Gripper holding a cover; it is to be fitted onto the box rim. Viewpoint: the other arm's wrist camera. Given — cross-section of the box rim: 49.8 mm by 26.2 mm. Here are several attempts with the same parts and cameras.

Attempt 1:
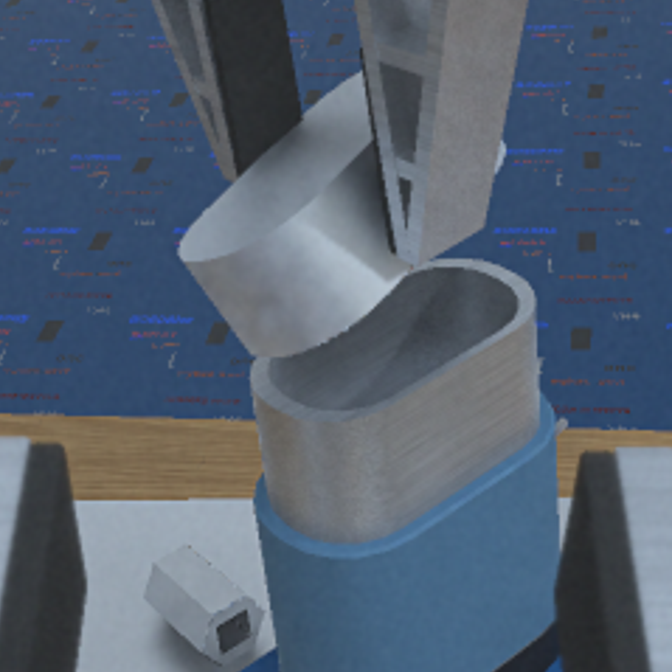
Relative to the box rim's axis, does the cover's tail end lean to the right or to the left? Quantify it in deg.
left, 26°
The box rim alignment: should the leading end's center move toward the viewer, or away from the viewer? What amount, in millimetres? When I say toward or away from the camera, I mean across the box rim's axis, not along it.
toward, 2.6 mm
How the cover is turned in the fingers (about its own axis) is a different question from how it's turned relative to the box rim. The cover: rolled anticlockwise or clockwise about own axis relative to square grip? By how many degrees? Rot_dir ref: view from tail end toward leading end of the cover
anticlockwise, 10°
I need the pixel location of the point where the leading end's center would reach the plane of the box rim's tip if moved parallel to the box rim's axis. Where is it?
[386, 325]
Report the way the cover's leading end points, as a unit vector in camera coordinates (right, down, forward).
[0.54, 0.78, 0.31]
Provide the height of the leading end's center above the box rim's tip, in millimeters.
15.1 mm

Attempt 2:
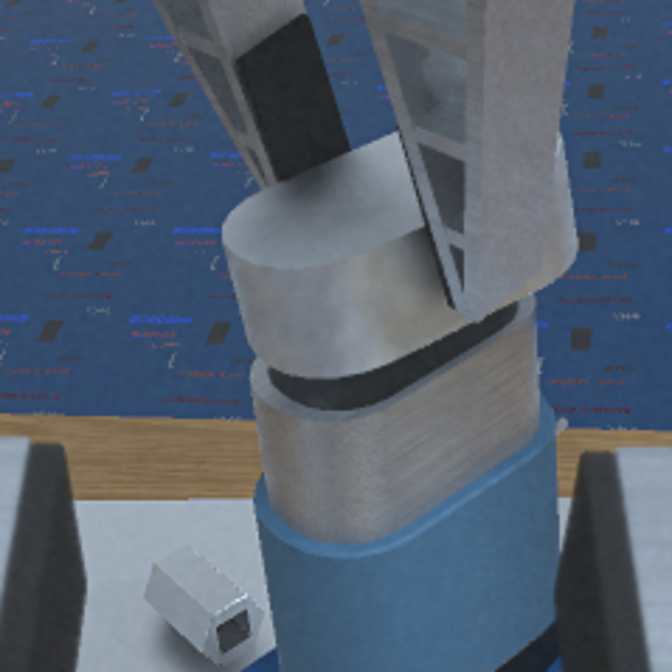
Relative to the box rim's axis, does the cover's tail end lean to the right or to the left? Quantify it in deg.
left, 5°
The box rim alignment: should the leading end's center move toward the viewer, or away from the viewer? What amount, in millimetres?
away, 2.8 mm
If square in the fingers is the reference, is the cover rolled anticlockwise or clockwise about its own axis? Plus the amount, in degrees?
clockwise, 10°
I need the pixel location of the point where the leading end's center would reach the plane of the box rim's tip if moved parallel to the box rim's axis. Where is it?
[419, 342]
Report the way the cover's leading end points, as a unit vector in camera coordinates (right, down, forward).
[0.21, 0.87, 0.45]
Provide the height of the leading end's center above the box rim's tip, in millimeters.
9.7 mm

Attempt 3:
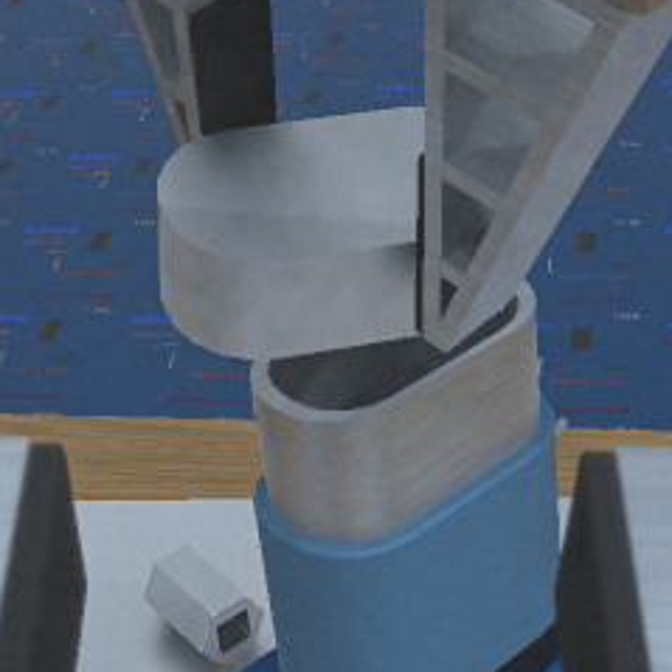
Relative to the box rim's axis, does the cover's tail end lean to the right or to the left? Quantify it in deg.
right, 9°
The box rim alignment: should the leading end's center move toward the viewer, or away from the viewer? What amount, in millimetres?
away, 6.8 mm
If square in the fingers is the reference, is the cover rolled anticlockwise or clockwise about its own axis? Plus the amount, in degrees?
clockwise, 29°
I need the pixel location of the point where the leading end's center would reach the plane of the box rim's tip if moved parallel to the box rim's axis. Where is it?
[350, 364]
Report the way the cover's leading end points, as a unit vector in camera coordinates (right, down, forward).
[-0.04, 0.77, 0.64]
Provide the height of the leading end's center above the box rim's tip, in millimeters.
15.9 mm

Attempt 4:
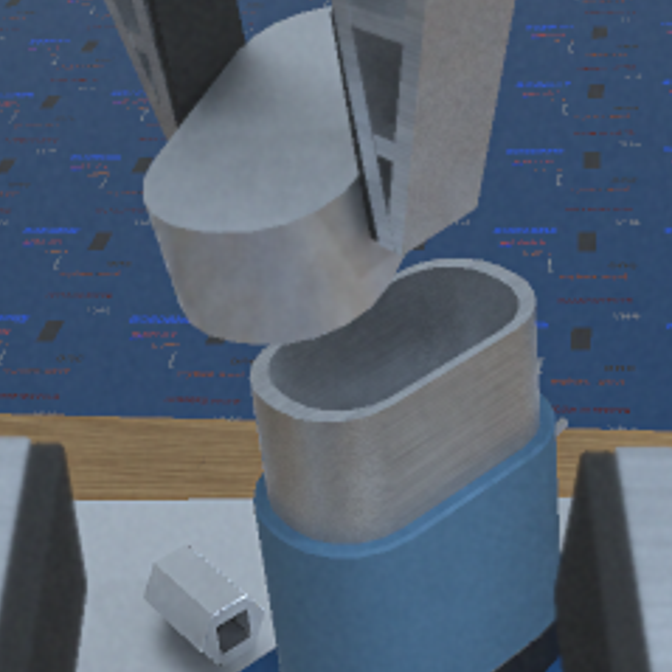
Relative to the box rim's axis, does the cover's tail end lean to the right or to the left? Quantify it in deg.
left, 7°
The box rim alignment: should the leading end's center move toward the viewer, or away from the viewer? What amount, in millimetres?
away, 14.8 mm
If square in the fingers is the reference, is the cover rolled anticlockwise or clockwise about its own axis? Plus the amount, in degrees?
anticlockwise, 26°
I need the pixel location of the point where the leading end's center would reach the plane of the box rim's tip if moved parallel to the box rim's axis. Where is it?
[344, 396]
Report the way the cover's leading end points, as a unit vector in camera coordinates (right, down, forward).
[0.22, 0.79, 0.57]
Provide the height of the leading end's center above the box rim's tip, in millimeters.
30.6 mm

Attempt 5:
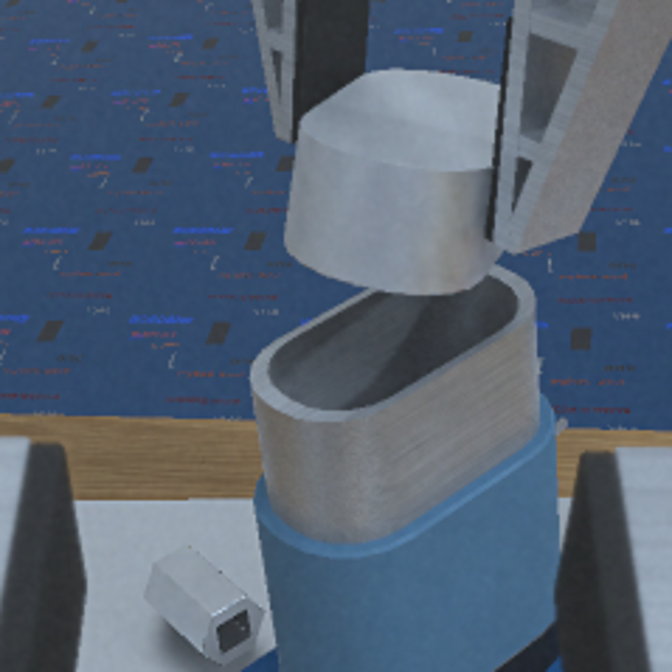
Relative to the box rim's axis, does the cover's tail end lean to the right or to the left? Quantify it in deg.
right, 14°
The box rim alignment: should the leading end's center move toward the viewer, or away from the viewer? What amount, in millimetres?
toward, 3.0 mm
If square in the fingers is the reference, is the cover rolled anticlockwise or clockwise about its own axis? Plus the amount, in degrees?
anticlockwise, 31°
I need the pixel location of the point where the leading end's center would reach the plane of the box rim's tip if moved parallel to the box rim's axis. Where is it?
[417, 321]
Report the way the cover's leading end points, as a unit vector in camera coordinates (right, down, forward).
[-0.13, 0.93, 0.35]
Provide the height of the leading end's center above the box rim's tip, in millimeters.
16.9 mm

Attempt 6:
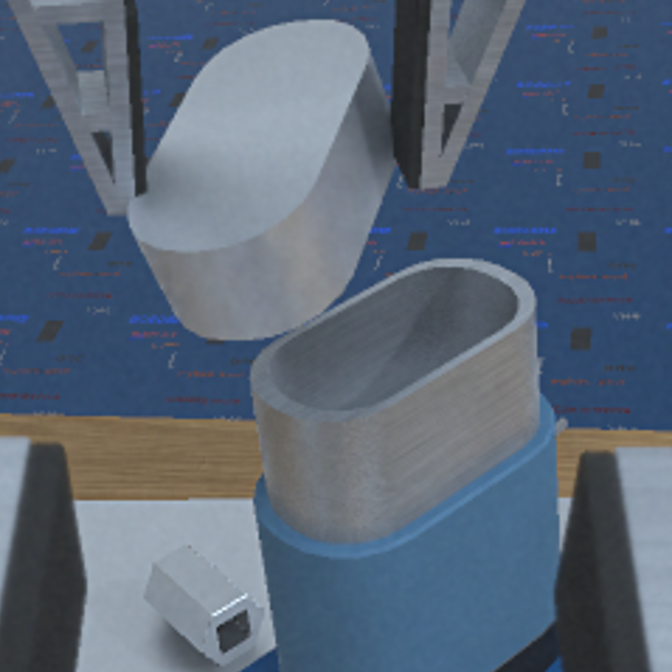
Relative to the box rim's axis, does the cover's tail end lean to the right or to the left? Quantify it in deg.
left, 12°
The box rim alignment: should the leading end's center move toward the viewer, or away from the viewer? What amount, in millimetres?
toward, 9.6 mm
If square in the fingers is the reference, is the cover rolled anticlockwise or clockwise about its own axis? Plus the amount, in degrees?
clockwise, 28°
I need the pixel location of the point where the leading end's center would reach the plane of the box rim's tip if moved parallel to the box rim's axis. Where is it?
[302, 311]
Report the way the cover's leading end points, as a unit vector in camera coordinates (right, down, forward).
[0.32, 0.73, 0.60]
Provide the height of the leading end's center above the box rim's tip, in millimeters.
17.6 mm

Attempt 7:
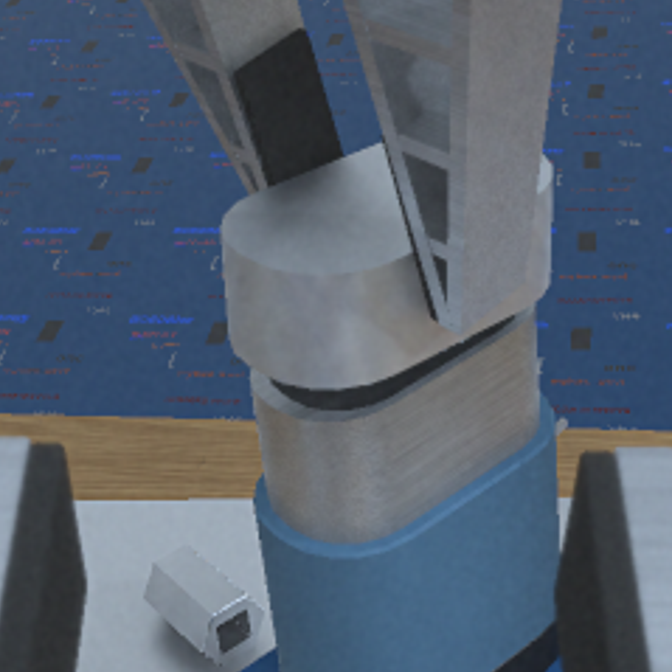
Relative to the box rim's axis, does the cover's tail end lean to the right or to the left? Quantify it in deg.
right, 4°
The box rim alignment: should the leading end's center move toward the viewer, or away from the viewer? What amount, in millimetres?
away, 5.2 mm
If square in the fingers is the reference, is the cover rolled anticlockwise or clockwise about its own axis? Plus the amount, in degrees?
0°
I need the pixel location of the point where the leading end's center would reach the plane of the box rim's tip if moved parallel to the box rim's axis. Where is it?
[397, 353]
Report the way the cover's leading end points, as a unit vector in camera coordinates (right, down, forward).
[0.05, 0.89, 0.46]
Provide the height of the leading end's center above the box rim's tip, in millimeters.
8.9 mm

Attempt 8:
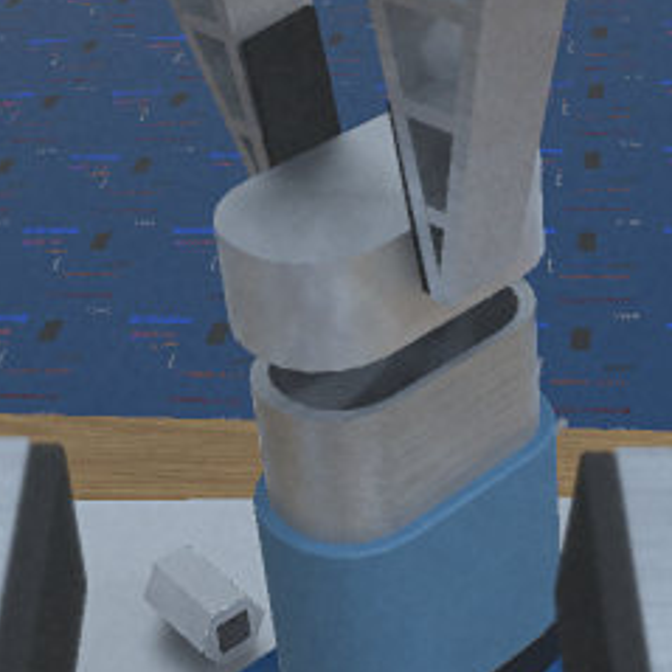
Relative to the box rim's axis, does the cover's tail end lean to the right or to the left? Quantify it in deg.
0°
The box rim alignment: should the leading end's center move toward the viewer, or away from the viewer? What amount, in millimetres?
0.0 mm
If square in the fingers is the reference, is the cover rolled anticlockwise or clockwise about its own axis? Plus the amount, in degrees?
0°
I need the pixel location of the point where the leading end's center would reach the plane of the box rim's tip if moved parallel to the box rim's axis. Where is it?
[395, 334]
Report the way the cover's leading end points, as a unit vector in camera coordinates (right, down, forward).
[0.11, 0.86, 0.49]
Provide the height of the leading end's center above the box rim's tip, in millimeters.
9.9 mm
